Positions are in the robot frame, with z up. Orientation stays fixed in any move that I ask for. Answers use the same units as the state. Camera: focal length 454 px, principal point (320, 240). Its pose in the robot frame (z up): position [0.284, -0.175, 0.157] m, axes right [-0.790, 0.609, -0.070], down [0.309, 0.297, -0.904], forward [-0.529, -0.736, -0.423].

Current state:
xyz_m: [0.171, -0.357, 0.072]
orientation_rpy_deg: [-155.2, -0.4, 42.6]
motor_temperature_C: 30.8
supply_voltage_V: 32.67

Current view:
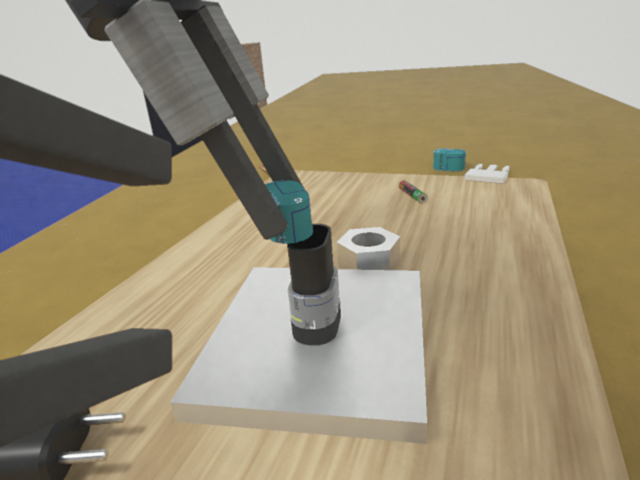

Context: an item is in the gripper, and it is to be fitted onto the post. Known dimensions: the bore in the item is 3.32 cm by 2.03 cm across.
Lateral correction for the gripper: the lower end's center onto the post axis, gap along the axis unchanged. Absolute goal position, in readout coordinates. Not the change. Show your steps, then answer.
Now at [0.171, -0.357, 0.072]
Move by [-0.003, 0.015, 0.000]
x: 0.171 - 0.003 = 0.168
y: -0.357 + 0.015 = -0.342
z: 0.072 + 0.000 = 0.072
Answer: [0.168, -0.342, 0.072]
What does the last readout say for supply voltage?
32.67 V
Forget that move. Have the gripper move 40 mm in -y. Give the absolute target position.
[0.171, -0.397, 0.072]
